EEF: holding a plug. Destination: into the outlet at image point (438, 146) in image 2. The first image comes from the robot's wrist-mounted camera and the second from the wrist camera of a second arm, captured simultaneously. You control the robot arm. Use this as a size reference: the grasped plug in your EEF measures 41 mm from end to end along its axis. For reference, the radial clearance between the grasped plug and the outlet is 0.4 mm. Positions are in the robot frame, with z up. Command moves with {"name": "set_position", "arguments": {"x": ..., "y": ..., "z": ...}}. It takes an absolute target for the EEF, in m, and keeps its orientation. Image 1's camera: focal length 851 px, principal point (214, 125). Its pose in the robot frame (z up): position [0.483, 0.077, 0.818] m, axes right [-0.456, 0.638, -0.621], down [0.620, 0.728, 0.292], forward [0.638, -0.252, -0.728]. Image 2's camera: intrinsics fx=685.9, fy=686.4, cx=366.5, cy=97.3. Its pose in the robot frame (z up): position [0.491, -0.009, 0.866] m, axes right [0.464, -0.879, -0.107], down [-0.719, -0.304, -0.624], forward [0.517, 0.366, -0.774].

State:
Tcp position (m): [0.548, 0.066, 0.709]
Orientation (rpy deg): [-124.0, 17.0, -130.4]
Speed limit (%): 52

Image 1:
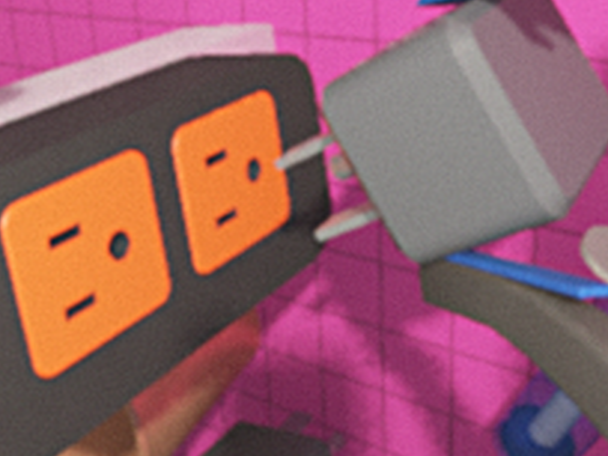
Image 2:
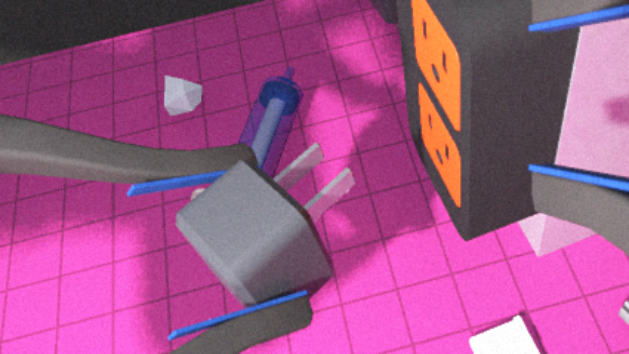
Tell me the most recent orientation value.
[-124.0, 17.0, -130.4]
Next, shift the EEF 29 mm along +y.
{"name": "set_position", "arguments": {"x": 0.548, "y": 0.095, "z": 0.709}}
